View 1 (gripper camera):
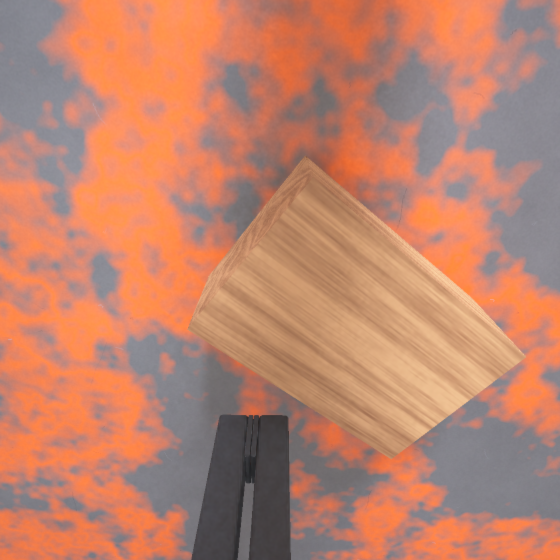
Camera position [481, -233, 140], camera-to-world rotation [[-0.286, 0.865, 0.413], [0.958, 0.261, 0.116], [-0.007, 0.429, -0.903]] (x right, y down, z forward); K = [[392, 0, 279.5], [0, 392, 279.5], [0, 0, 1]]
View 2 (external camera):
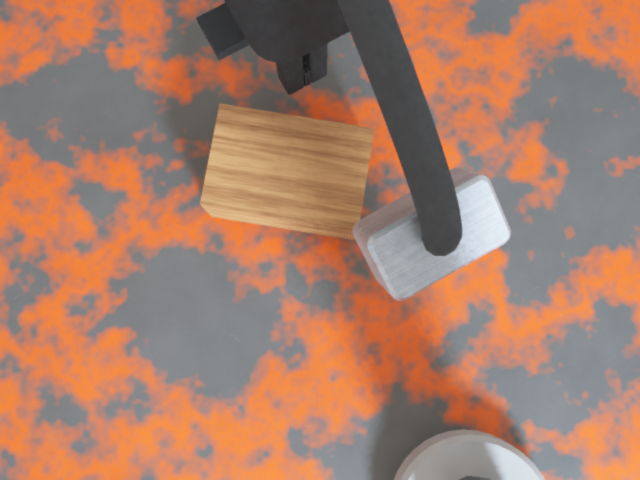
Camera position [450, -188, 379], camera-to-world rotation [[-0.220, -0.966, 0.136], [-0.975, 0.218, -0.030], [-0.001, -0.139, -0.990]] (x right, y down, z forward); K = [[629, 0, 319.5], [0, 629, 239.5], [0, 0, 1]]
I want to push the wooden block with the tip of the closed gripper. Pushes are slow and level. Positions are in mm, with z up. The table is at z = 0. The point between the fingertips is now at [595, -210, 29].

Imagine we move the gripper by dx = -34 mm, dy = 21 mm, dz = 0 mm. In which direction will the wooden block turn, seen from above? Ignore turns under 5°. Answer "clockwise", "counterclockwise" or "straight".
counterclockwise

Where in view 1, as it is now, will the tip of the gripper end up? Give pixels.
[338, 372]

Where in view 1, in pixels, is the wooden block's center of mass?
[349, 311]

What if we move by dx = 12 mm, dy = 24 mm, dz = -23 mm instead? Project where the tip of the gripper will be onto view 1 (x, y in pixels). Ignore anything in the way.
[302, 419]

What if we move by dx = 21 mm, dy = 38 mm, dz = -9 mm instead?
[326, 465]

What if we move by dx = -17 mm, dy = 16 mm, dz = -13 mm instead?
[307, 381]

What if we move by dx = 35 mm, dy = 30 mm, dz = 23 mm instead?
[302, 559]
